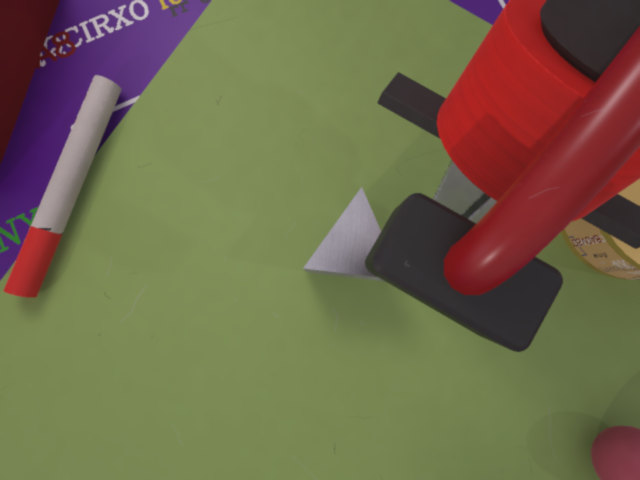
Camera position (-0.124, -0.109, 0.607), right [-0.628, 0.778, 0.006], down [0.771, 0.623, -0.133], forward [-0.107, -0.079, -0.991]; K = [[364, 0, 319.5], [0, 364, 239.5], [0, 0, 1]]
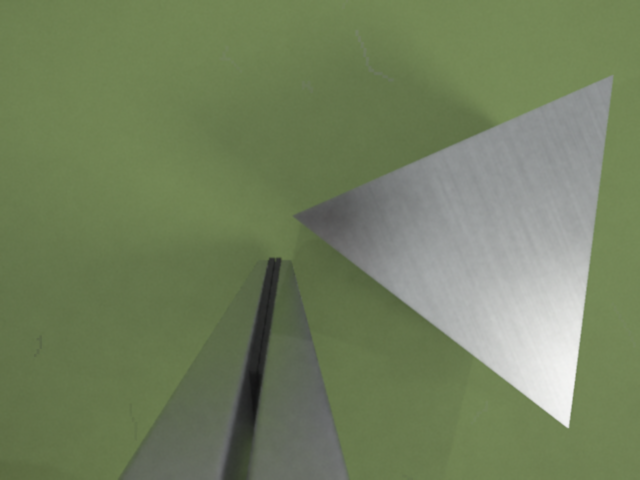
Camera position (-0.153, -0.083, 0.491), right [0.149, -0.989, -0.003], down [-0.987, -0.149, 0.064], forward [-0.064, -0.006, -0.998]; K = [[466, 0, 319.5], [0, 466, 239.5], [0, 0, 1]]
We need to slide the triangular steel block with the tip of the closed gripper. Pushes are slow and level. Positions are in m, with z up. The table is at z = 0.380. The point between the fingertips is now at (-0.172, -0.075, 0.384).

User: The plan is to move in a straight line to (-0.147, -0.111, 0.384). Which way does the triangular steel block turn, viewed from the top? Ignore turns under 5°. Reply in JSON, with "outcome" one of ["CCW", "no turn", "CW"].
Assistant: {"outcome": "CW"}
